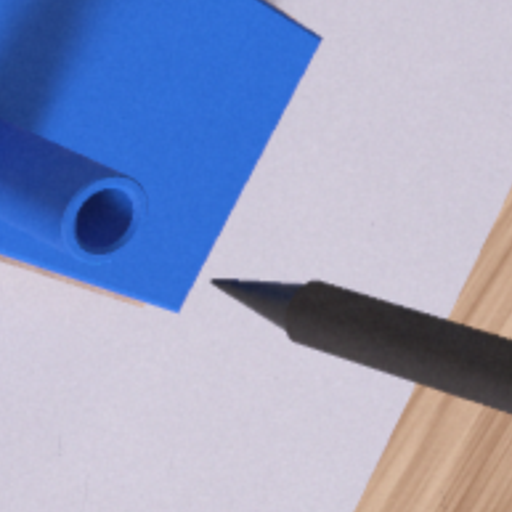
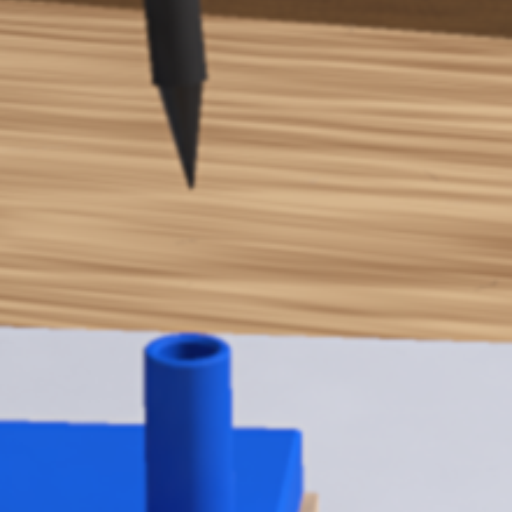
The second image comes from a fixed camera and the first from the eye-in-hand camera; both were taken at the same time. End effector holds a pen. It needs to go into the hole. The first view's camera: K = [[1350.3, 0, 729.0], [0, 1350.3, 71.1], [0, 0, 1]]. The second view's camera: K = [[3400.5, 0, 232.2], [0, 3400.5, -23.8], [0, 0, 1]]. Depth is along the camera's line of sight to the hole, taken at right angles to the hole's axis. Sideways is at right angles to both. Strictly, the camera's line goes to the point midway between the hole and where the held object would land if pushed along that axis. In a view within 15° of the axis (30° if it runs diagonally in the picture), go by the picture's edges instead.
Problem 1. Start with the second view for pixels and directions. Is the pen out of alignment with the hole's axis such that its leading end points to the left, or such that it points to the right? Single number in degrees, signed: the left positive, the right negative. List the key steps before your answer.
Leading end at (191, 188)
20 mm back along its center line: (177, 54)
If it were straight, that would be at (189, 57)
The difference has a component of 12.1 px to the left
At about 6.86 px/mm, that's 12.1 / 6.86 = 1.8 mm
Its tail end leans asin(1.8 / 20) = 5° that way, so its leading end points to the right
So: -5
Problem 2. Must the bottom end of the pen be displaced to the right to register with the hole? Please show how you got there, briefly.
Leading end at (191, 188), hole at (187, 347)
Gap along the axis ≈ 25.2 mm
Pushed straight in, it lands at (194, 349)
Its miss has a component of 7.2 px to the right
Scale that way ≈ 6.72 px/mm
Offset = 7.2 / 6.72 = 1.1 mm
So: no
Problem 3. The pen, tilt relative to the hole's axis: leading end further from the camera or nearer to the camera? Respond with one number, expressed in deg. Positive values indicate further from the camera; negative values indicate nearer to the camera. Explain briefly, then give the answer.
Leading end at (191, 188)
20 mm back along its center line: (177, 54)
If it were straight, that would be at (189, 57)
The difference has a component of 5.4 px further from the camera
At about 1.92 px/mm, that's 5.4 / 1.92 = 2.8 mm
Its tail end leans asin(2.8 / 20) = 8° that way, so its leading end points nearer to the camera
So: -8
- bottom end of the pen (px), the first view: (212, 281)
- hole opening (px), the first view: (107, 219)
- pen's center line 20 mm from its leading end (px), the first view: (333, 319)
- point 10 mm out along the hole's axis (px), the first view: (150, 240)
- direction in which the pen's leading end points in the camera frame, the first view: [-0.91, -0.18, 0.38]
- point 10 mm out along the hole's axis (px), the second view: (185, 284)
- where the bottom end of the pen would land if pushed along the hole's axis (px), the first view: (100, 225)
